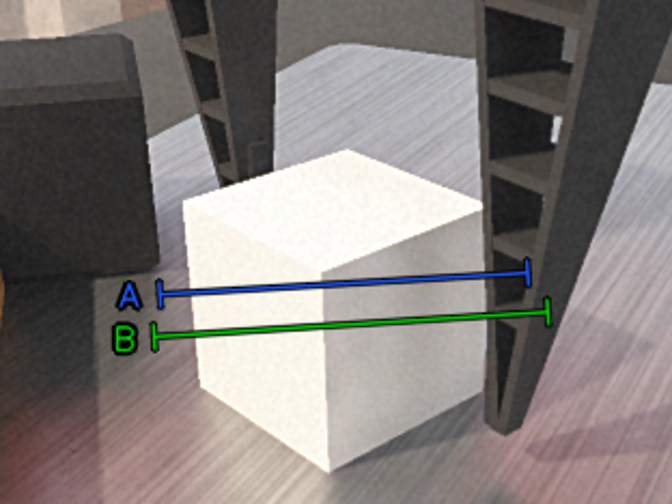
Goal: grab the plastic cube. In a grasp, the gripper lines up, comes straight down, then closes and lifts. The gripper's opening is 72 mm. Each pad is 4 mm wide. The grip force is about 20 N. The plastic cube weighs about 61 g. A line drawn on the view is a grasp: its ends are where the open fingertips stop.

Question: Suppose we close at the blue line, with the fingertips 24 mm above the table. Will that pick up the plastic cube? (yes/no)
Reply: yes
